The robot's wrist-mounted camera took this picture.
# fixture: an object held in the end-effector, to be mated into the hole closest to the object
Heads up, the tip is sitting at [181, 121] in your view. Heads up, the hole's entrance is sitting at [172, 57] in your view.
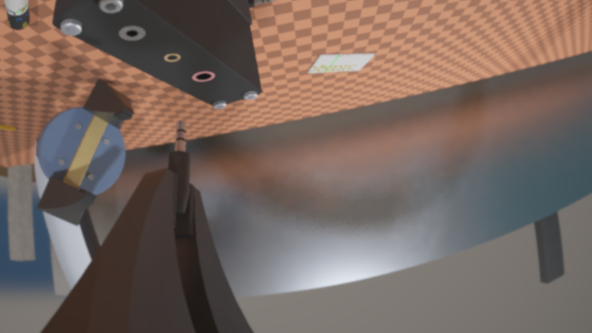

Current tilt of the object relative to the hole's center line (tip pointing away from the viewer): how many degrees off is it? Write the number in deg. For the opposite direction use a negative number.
18
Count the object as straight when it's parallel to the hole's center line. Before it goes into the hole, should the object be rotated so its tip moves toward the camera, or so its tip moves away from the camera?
It should be rotated so its tip moves toward the camera.
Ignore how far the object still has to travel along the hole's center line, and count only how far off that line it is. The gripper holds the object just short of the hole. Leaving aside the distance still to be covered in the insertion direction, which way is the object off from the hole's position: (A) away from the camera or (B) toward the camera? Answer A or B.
A
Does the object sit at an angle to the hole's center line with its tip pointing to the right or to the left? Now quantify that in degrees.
7° right
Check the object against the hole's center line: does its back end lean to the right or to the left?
left
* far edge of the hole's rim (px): [172, 60]
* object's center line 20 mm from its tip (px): [178, 171]
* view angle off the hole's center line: 62°
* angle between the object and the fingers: 0°
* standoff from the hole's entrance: 25 mm
